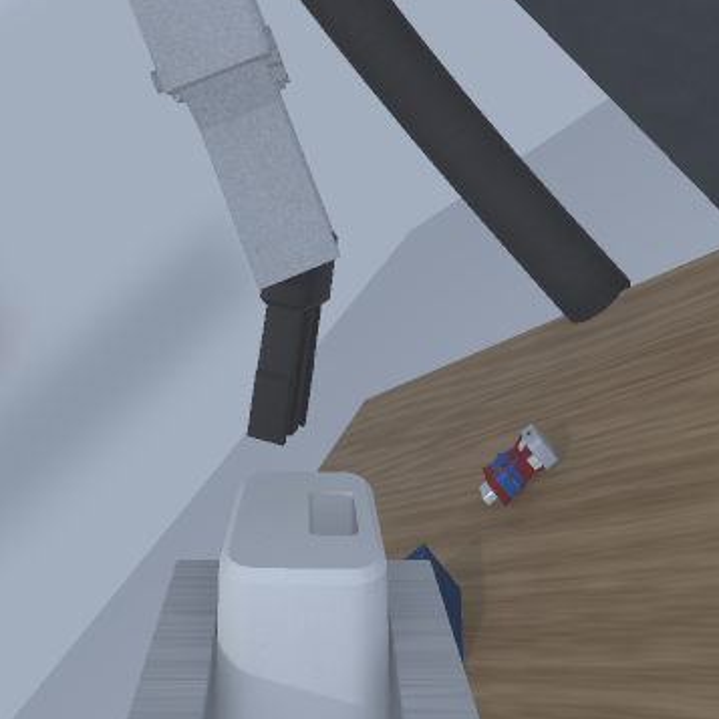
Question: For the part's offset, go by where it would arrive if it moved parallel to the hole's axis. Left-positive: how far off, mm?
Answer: 11 mm

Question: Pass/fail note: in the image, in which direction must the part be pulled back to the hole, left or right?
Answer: Right

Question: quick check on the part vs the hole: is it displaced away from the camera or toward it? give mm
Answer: away from the camera, 9 mm

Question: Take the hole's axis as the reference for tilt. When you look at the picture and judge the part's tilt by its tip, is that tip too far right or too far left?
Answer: The tip is too far left.

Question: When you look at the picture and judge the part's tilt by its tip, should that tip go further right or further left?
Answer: The tip should go further right.

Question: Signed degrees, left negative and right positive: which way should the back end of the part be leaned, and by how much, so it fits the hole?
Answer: -8°
